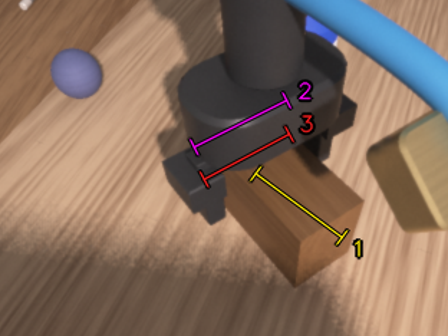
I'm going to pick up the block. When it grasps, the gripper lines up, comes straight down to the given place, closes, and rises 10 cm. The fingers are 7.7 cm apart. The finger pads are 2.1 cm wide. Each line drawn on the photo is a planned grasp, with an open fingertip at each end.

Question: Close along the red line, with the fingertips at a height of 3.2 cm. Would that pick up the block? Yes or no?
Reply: Yes
